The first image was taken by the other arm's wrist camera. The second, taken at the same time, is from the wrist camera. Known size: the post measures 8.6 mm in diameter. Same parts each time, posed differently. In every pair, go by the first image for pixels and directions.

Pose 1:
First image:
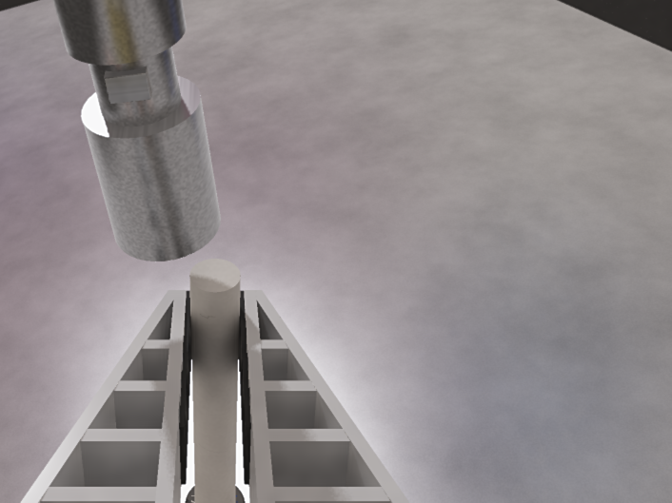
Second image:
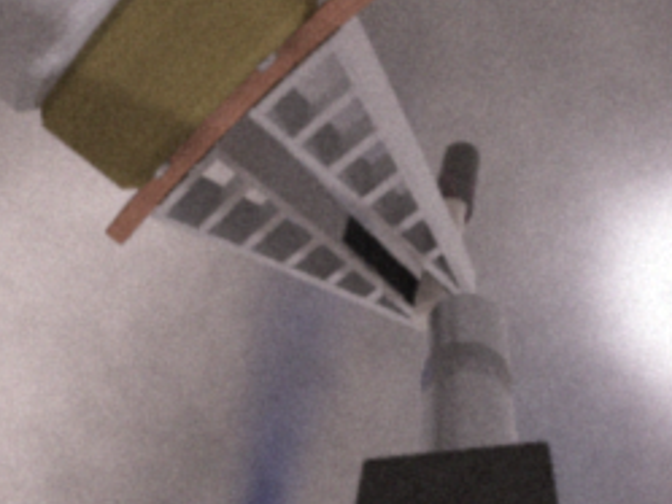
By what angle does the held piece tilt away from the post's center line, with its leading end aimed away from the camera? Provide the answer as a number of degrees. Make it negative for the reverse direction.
3

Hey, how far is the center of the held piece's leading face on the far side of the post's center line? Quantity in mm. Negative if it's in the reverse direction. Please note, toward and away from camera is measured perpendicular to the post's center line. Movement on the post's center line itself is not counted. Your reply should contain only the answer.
4
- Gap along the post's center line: 7 mm

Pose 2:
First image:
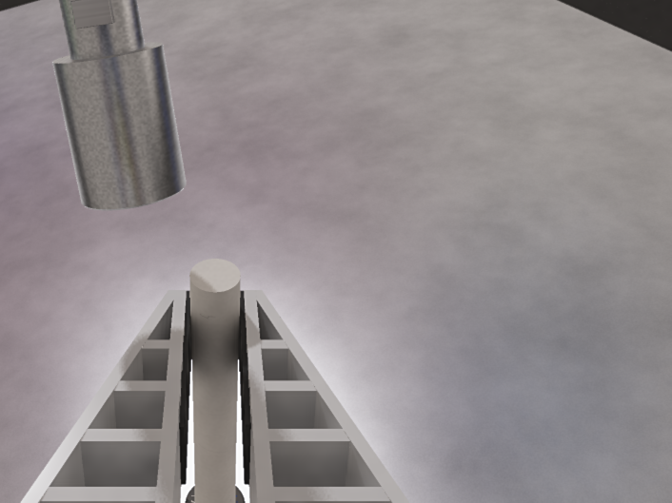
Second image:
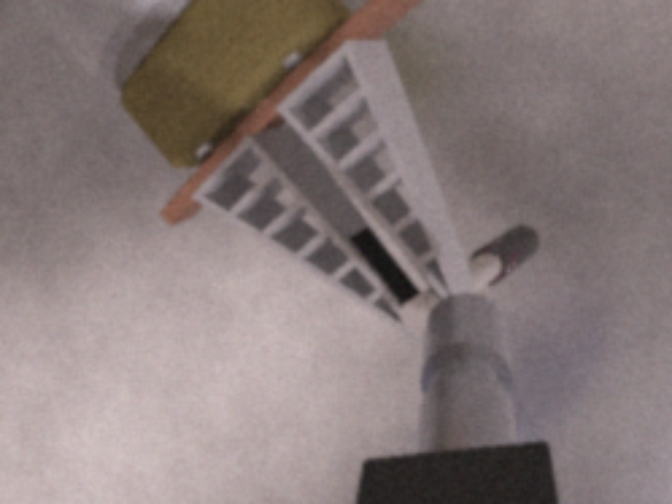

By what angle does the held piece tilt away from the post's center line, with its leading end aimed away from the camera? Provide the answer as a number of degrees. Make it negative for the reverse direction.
-18

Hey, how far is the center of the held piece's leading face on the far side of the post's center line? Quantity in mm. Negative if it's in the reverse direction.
9
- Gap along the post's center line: 11 mm

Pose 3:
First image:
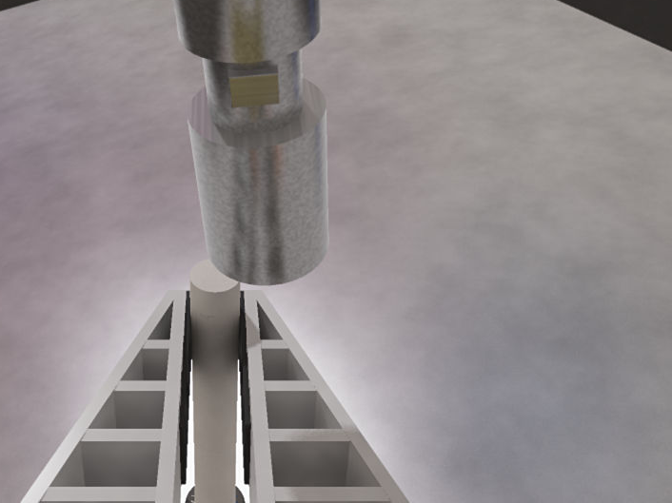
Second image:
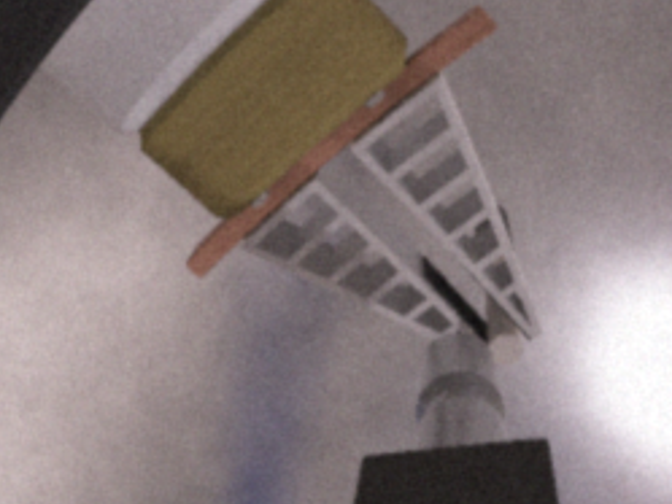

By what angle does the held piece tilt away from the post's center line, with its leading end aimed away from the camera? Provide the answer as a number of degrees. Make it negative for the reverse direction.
5

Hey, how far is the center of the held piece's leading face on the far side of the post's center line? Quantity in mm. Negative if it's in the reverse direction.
-9
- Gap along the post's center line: 14 mm

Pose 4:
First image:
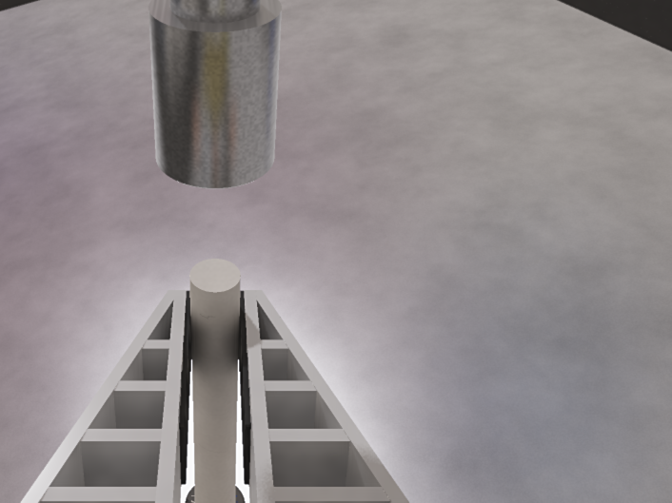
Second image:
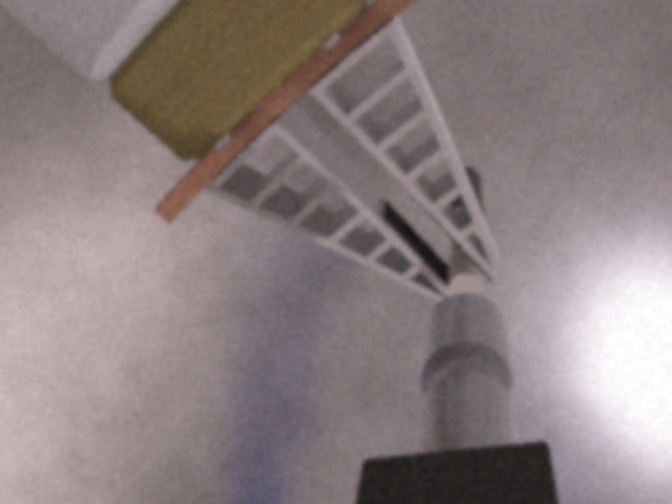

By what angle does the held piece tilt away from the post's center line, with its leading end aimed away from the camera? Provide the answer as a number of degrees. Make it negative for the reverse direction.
0

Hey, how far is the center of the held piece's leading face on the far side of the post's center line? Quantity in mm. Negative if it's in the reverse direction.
0
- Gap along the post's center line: 24 mm

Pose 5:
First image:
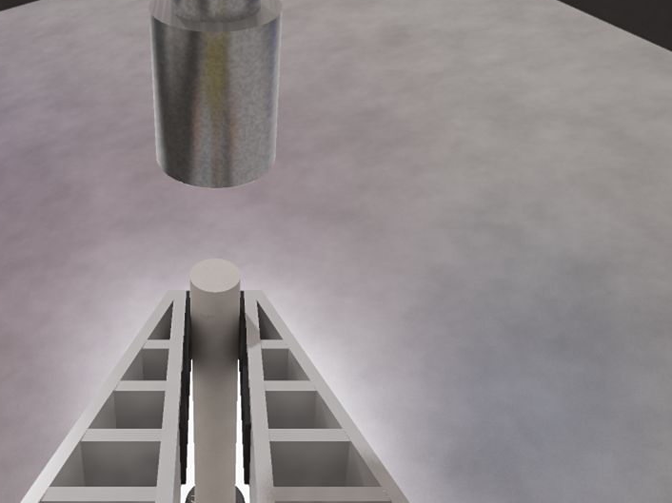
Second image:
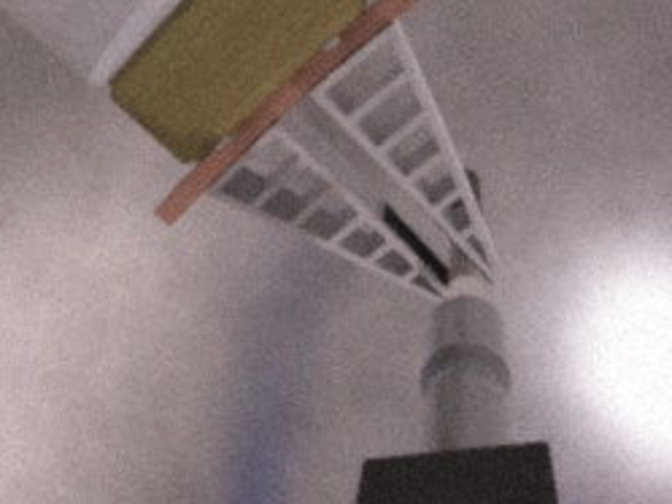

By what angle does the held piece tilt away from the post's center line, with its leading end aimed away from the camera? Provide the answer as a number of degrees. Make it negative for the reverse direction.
0

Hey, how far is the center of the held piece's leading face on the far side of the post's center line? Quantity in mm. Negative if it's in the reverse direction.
0
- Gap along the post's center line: 24 mm
